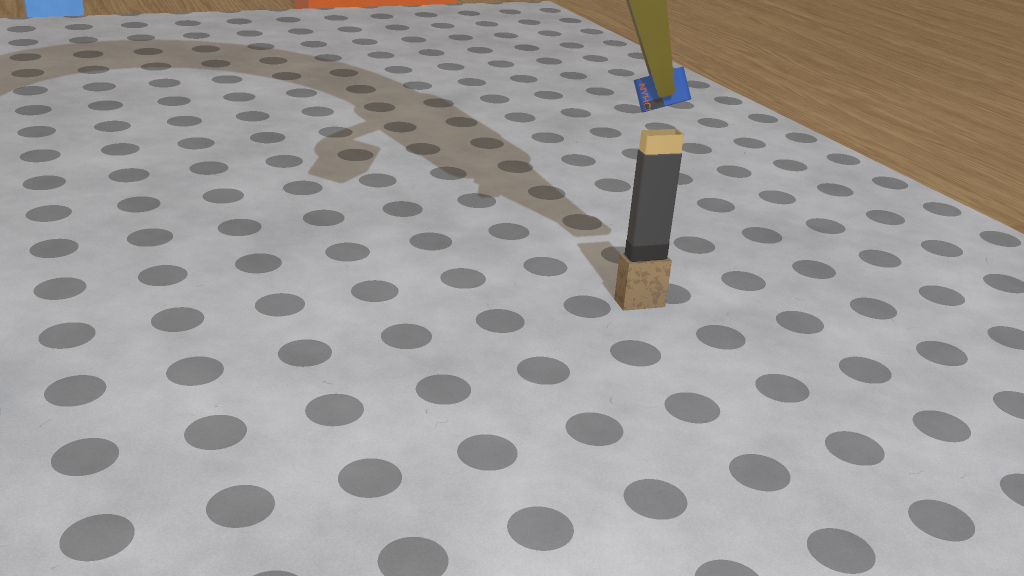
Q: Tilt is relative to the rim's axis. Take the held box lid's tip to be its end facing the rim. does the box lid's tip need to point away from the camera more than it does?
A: yes
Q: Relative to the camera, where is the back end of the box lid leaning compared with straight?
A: Away from the camera
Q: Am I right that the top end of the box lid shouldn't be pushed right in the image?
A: No
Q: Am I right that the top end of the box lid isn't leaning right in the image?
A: Yes
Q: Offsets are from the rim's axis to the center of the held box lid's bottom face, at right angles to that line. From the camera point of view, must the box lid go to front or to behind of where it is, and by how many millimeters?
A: To front, 10.0 mm
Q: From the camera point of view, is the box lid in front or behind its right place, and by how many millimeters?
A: Behind, 10.0 mm
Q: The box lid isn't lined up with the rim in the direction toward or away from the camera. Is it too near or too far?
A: Too far
